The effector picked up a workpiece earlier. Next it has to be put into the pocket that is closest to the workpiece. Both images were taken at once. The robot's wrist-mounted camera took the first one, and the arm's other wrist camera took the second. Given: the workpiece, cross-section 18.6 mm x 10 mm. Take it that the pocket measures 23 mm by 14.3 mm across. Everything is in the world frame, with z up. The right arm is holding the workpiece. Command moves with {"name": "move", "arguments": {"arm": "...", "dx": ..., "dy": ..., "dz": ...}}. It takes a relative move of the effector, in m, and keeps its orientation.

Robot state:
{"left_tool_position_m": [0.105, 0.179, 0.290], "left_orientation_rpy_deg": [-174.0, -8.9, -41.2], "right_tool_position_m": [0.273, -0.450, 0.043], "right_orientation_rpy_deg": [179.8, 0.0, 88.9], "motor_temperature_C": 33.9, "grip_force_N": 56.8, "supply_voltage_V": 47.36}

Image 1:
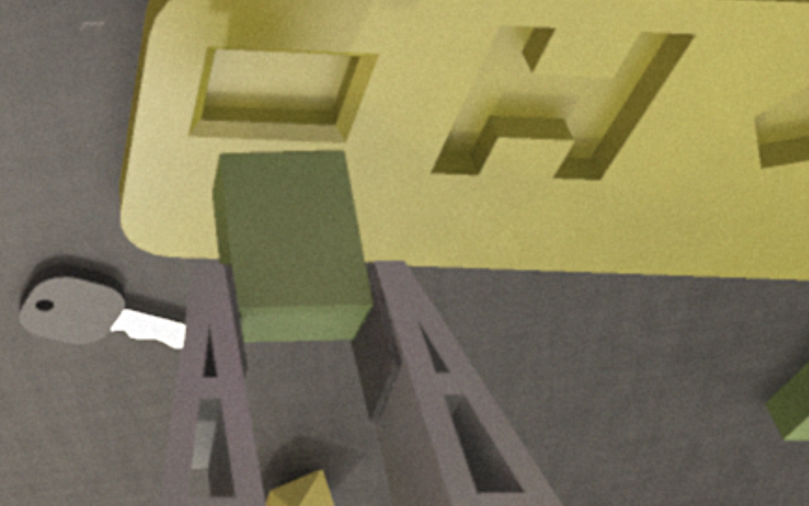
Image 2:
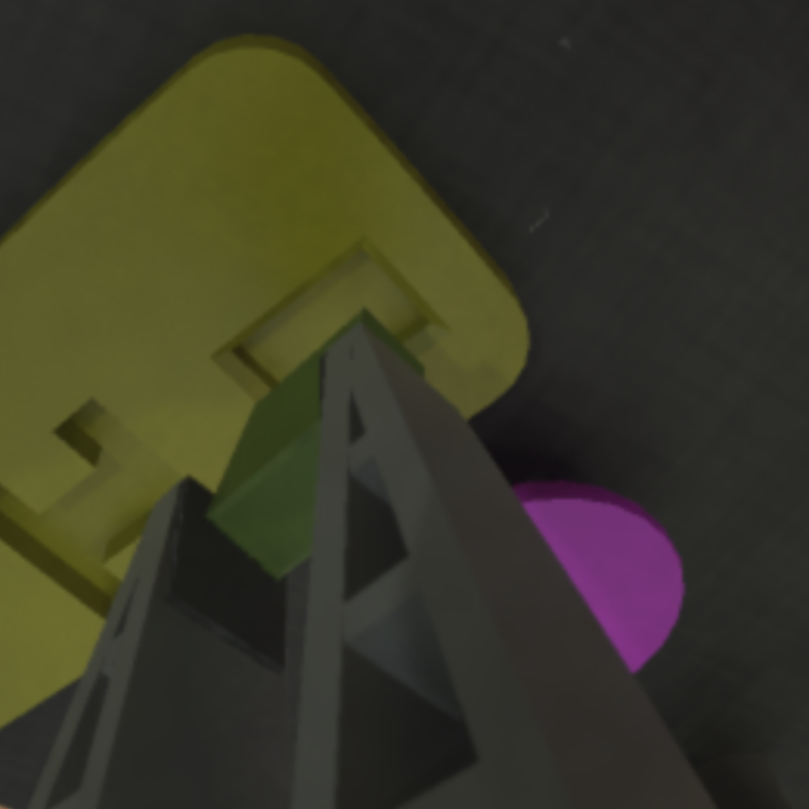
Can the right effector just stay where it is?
{"name": "move", "arguments": {"arm": "right", "dx": 0.000, "dy": 0.000, "dz": 0.000}}

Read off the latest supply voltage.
47.36 V
